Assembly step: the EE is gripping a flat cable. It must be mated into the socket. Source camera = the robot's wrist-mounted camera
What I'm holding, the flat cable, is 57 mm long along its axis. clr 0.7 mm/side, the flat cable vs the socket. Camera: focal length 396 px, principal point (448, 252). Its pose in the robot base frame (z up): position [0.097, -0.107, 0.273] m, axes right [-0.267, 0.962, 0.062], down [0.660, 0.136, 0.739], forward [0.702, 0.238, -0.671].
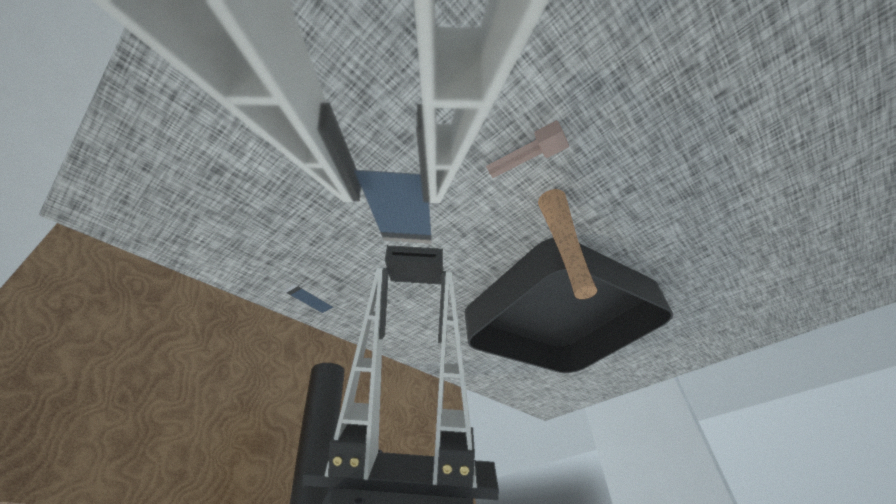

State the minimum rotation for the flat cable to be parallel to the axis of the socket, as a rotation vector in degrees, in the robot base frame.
[3, -11, 0]
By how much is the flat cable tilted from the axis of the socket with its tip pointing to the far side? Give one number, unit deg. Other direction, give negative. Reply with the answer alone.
12
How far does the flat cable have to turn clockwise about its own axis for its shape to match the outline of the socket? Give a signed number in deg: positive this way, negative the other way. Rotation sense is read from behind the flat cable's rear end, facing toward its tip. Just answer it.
0
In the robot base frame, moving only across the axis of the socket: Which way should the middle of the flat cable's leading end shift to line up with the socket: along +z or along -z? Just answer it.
-z
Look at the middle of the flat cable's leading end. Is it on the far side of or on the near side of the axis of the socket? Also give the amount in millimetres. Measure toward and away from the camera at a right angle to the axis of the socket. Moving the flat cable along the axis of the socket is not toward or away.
9.3 mm to the near side
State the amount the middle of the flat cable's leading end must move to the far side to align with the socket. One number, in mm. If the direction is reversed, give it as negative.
9.3
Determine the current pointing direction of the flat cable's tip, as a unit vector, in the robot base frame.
[0.87, 0.25, -0.42]
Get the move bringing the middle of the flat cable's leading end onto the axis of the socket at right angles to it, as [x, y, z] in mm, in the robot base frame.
[-2.2, 0.1, -9.2]
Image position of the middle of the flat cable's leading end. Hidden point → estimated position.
(407, 241)
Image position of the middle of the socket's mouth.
(413, 254)
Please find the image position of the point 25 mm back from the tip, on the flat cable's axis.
(402, 218)
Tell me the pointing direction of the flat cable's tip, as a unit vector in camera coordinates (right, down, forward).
[-0.02, 0.30, 0.96]
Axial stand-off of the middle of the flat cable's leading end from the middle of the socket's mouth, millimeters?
27.6 mm
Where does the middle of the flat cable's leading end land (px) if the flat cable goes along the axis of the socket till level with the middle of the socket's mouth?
(412, 272)
